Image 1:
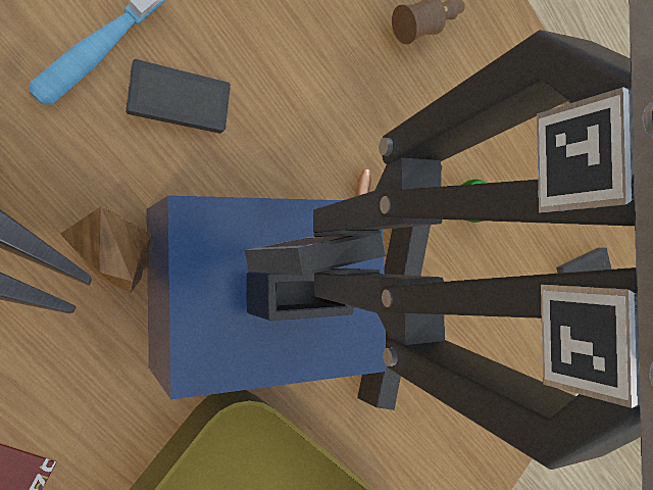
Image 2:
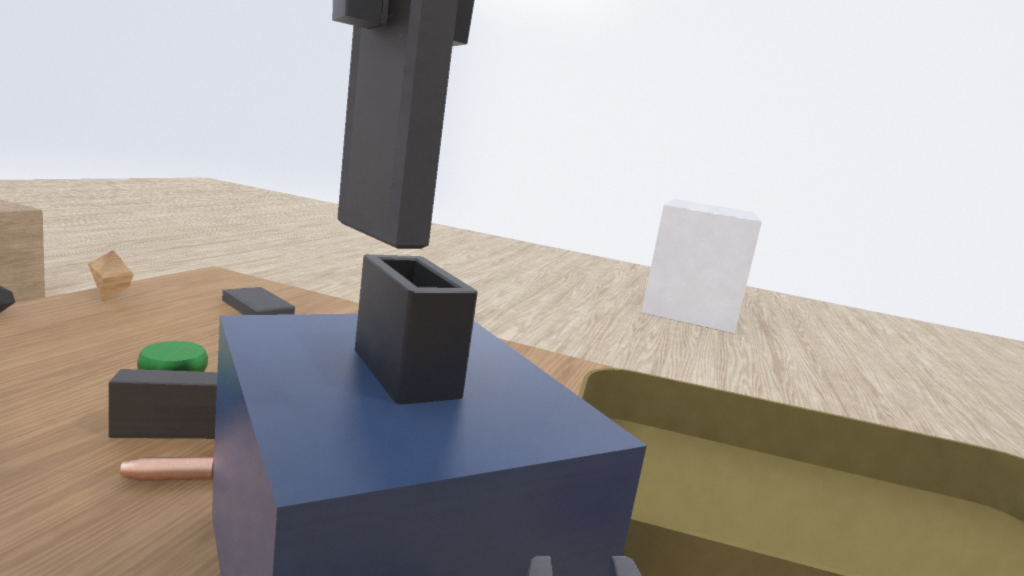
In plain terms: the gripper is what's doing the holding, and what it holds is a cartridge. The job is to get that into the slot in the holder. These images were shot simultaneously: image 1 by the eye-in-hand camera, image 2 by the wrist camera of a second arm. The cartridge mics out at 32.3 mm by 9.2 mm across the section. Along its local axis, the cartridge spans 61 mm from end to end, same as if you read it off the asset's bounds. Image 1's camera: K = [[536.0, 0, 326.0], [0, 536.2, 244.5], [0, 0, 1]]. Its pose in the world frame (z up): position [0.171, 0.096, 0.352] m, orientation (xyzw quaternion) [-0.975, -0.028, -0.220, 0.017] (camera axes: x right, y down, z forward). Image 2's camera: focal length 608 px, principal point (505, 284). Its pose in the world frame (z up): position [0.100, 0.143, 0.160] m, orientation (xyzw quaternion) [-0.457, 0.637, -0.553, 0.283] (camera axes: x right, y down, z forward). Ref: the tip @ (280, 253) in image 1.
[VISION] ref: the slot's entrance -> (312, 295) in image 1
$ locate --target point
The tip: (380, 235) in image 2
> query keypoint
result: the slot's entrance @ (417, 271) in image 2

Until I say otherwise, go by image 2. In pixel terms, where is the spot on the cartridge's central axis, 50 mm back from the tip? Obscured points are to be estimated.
(400, 32)
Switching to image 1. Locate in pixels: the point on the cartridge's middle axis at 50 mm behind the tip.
(330, 252)
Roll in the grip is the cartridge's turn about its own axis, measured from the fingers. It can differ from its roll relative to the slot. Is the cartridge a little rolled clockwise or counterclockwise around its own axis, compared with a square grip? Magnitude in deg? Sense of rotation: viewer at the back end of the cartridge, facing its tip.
counterclockwise, 10.2°
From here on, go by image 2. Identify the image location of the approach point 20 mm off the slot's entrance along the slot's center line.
(424, 207)
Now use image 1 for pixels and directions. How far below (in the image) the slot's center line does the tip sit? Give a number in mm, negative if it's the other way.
-17.9
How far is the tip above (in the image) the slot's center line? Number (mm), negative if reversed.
17.9
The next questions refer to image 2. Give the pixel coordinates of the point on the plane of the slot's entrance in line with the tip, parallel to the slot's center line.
(374, 290)
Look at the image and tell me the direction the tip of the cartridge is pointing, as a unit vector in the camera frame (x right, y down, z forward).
[-0.15, 0.96, 0.23]
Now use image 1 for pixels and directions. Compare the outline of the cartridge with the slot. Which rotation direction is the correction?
Clockwise
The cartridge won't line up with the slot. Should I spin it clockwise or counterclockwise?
Spin it 10.2° clockwise.
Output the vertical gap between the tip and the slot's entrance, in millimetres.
14.7 mm
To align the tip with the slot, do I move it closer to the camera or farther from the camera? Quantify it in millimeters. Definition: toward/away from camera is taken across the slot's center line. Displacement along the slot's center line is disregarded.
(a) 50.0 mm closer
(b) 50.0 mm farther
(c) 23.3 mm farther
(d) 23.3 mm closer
c
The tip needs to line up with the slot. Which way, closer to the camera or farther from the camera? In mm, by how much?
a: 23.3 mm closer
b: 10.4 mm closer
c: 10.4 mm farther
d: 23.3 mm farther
d
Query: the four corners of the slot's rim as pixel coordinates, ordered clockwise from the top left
(276, 283), (345, 280), (345, 306), (277, 310)
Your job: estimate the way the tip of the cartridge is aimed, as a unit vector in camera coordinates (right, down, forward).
[-0.43, 0.02, 0.90]
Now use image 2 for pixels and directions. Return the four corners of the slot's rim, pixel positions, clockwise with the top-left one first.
(379, 257), (415, 258), (459, 287), (419, 286)
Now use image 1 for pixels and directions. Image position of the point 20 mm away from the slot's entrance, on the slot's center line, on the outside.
(330, 298)
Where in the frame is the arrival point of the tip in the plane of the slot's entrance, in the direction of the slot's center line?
(269, 253)
